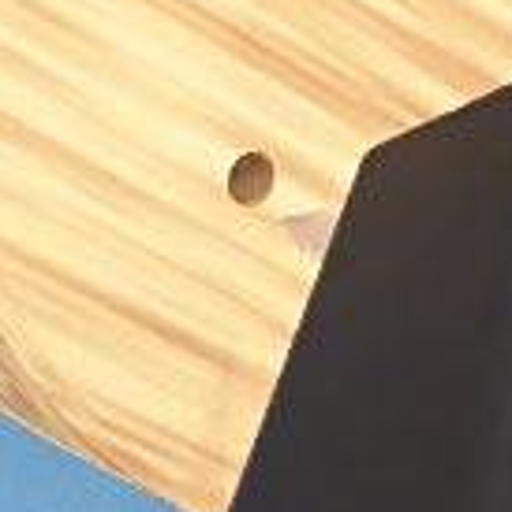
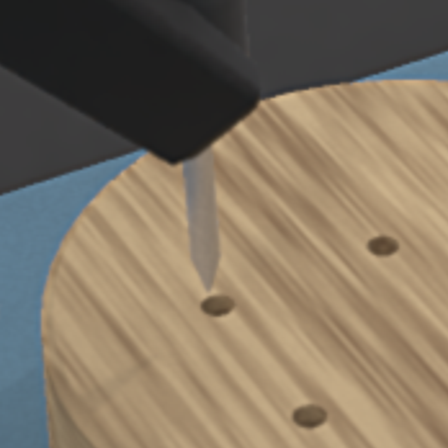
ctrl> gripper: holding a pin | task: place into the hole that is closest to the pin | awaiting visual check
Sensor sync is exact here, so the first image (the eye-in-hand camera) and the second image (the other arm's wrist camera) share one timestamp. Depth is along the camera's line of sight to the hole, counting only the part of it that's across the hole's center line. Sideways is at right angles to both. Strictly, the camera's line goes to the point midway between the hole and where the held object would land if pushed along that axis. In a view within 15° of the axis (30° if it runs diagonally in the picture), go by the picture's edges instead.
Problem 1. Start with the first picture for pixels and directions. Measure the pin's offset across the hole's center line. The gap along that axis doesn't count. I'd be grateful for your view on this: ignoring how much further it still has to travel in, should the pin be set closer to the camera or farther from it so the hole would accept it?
closer
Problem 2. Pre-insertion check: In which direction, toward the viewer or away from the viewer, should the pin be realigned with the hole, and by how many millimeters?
Toward the viewer, 1.0 mm
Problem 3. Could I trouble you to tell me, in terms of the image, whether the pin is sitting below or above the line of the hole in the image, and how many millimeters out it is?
Below, 1.9 mm
